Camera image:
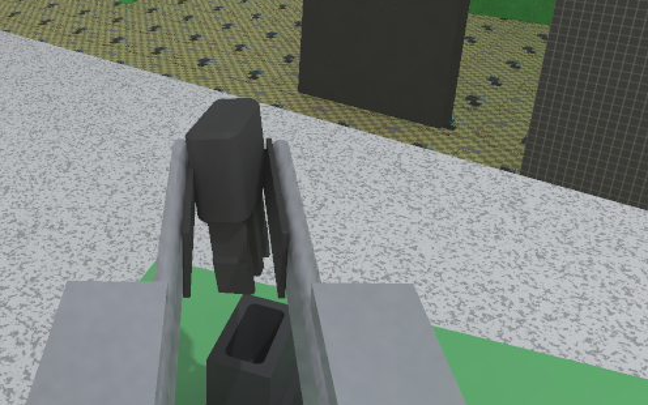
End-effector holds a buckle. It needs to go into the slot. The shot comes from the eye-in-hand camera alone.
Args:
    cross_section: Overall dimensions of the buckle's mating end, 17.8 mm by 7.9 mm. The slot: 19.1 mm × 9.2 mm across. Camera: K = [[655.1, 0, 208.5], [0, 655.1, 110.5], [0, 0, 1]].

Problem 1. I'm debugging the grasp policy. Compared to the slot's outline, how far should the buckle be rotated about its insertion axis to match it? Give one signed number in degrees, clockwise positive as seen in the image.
5°
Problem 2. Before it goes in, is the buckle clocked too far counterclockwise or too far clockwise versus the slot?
counterclockwise
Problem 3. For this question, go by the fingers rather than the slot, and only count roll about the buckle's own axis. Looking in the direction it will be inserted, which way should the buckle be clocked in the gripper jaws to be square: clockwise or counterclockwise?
Counterclockwise
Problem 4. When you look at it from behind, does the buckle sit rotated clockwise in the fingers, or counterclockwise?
clockwise
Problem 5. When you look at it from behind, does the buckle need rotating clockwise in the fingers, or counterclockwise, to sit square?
counterclockwise
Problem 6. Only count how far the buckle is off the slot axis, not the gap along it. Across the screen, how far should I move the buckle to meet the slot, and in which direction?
3 mm to the right
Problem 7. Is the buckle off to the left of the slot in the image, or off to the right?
It's off to the left.
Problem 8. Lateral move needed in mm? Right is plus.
3 mm
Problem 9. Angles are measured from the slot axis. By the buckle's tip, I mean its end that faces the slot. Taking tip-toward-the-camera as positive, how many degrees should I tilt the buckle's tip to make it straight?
-3 degrees
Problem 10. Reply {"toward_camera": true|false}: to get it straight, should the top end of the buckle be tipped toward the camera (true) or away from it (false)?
{"toward_camera": true}
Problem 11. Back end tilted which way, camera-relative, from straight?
Away from the camera.
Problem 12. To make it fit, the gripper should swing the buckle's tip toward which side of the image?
Left
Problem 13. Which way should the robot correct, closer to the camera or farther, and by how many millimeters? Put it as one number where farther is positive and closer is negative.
+1 mm
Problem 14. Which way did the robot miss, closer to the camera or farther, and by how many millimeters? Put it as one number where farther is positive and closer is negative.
-1 mm
